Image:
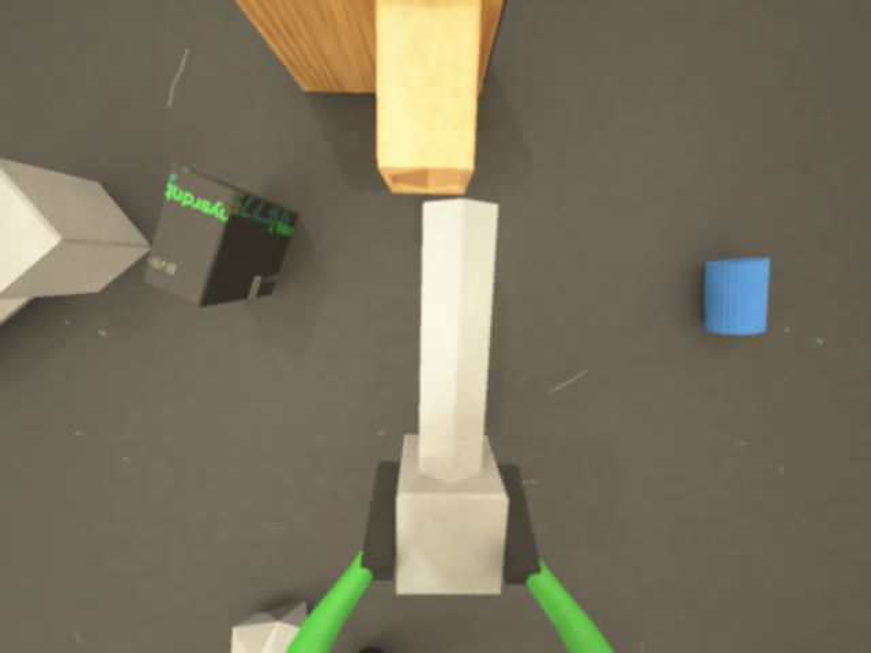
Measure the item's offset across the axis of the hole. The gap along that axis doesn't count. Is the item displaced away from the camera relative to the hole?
No
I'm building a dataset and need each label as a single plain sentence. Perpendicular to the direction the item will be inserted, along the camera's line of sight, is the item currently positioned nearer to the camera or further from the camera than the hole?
It is positioned nearer to the camera.
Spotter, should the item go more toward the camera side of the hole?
No
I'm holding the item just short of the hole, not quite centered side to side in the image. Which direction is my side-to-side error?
Rightward.
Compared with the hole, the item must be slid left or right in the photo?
Left
